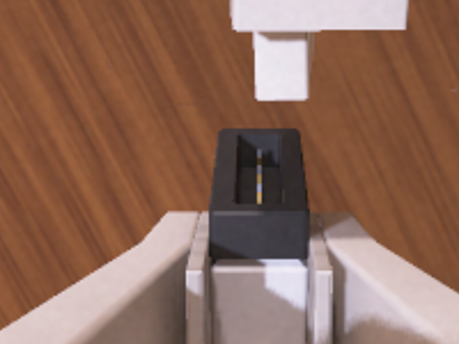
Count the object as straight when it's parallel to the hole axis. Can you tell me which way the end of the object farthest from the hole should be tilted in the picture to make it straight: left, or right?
Right

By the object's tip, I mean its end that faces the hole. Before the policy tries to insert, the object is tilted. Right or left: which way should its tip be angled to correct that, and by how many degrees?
Left, 1.7 degrees

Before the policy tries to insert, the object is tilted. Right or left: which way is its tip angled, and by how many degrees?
Right, 1.7 degrees

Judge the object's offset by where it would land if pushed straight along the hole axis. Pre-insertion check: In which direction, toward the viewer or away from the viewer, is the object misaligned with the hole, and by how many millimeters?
Toward the viewer, 7.1 mm

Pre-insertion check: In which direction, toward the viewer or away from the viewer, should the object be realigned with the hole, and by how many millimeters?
Away from the viewer, 7.1 mm

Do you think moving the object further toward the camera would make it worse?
Yes

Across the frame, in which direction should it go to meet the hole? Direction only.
left
